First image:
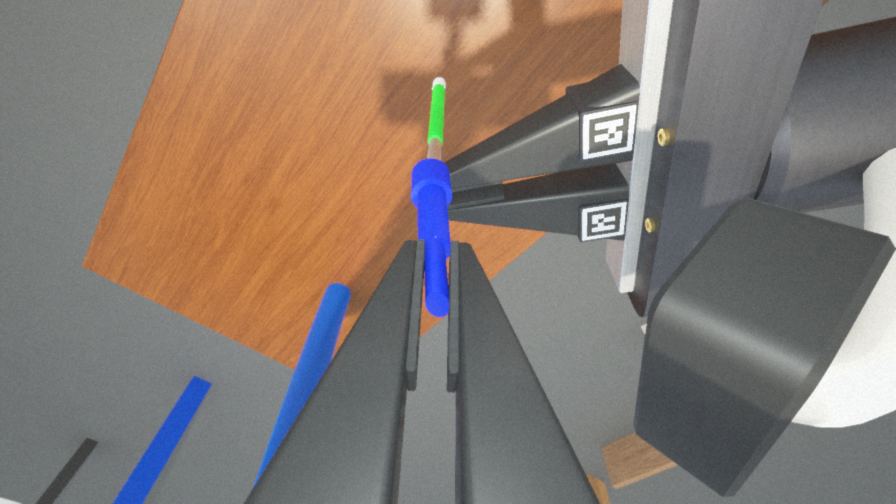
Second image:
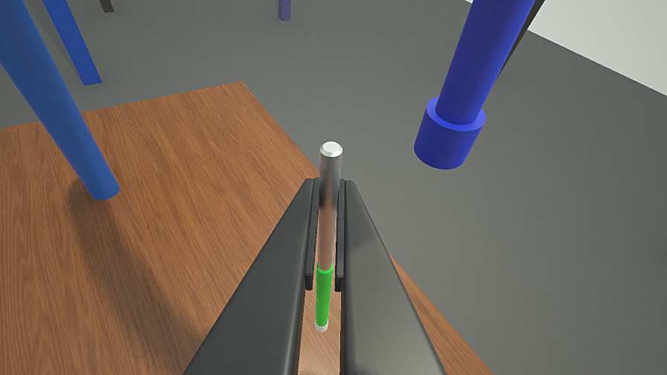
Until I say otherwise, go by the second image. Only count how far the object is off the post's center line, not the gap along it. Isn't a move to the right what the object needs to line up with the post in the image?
No

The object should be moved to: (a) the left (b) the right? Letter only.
a

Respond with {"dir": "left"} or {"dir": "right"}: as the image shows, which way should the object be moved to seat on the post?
{"dir": "left"}

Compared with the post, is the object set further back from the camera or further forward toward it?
Further forward

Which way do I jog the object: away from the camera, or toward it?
away

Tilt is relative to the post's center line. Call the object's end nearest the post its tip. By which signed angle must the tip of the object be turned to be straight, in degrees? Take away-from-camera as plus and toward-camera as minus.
-4°
